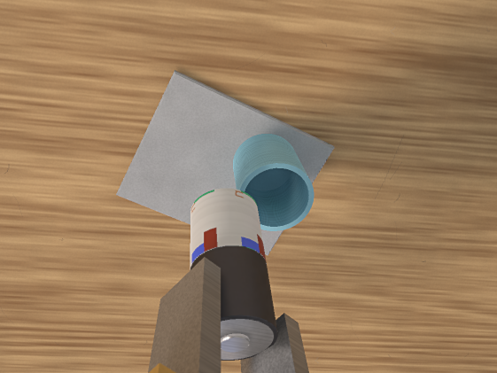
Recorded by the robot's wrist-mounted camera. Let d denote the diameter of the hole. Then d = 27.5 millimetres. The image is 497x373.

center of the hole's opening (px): (276,198)
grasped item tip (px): (224,211)
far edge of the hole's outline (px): (281,225)
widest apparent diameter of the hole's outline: 66 px
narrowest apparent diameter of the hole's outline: 58 px
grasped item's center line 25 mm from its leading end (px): (228,266)
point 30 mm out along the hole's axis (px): (290,240)
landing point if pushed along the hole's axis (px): (222,197)
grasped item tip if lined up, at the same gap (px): (280,212)
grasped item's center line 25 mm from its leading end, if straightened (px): (227,250)
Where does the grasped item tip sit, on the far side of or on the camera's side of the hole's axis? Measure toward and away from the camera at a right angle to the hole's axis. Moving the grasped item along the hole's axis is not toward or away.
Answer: camera's side
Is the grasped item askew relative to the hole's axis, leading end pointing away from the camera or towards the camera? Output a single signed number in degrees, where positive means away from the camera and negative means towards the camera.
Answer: -17
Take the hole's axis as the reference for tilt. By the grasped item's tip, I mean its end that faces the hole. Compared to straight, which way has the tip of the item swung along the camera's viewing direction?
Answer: Toward the camera
